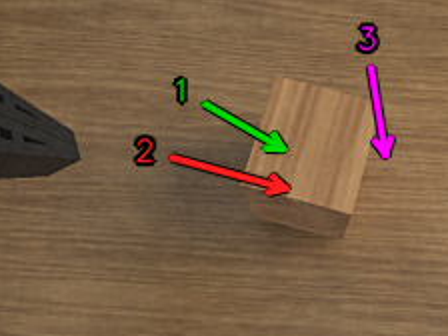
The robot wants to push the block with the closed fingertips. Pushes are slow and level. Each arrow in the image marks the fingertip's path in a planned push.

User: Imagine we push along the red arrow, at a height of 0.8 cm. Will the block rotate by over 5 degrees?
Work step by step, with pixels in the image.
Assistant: The push goes from [172, 157] to [286, 188].
In the image, it goes mostly right.
The center of mass is at [311, 165]. Projected to the push's height, it's at [311, 178].
The push's line passes below the center of mass.
Pushing right, below the center of mass, turns it counterclockwise.
Answer: Yes
